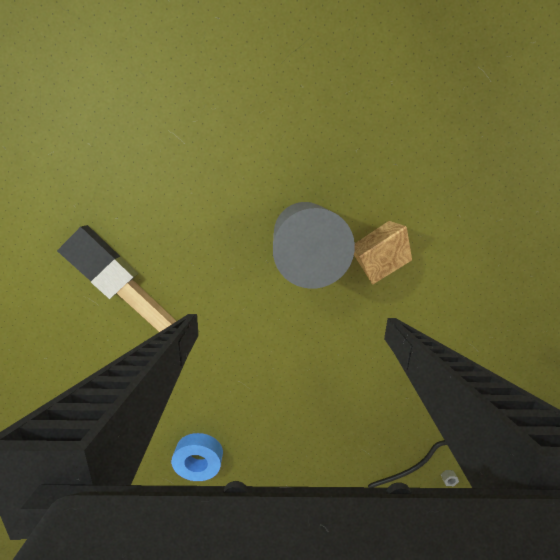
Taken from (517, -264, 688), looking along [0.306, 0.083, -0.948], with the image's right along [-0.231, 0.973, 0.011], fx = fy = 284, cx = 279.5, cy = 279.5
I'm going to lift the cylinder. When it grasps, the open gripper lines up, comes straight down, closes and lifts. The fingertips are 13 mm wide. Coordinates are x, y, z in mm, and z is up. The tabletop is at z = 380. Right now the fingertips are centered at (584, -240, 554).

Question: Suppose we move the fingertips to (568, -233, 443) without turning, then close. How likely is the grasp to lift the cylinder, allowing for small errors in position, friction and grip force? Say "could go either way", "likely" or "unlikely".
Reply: likely

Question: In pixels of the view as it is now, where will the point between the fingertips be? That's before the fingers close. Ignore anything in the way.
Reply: (298, 252)

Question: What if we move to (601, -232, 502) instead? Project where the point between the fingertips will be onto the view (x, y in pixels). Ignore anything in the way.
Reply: (293, 316)

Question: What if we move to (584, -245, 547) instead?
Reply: (283, 319)

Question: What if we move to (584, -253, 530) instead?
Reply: (270, 303)

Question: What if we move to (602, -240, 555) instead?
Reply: (284, 356)
